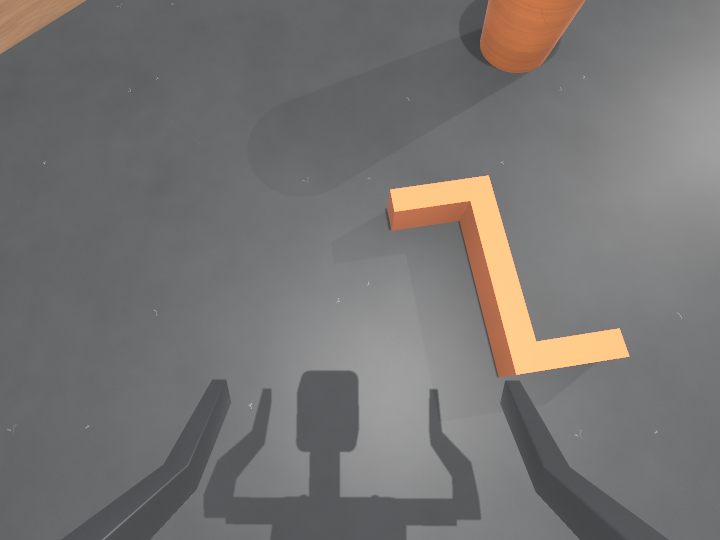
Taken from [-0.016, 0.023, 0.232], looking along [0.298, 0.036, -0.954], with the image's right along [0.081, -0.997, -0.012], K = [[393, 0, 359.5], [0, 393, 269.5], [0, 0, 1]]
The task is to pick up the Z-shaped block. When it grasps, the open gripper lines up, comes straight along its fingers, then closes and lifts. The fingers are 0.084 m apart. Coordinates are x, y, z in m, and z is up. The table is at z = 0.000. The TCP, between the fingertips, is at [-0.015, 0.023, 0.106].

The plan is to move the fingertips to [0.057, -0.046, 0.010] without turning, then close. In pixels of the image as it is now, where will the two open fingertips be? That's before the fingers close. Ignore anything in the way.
[420, 274] and [563, 274]

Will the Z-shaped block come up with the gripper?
Yes.

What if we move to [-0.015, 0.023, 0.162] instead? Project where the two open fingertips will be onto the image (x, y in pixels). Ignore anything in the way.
[121, 390] and [613, 391]

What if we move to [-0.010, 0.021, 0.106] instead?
[237, 374] and [507, 375]

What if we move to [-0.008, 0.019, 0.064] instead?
[274, 374] and [476, 374]

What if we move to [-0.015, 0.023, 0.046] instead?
[272, 392] and [458, 393]
